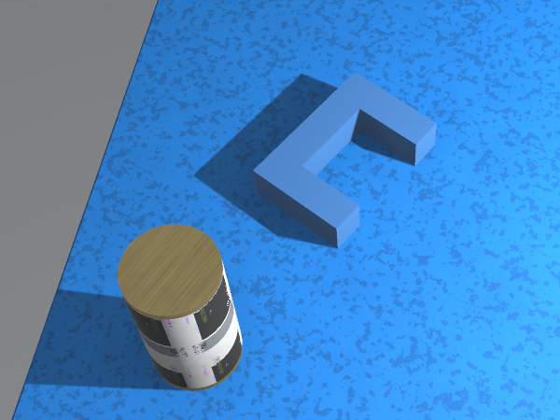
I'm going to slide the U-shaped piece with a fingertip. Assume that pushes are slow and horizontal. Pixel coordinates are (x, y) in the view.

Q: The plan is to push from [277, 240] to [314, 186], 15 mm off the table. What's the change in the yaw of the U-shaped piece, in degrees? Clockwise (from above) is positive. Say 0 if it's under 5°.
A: 0

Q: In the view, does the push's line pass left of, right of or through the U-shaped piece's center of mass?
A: Through it

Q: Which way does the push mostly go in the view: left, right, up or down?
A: up
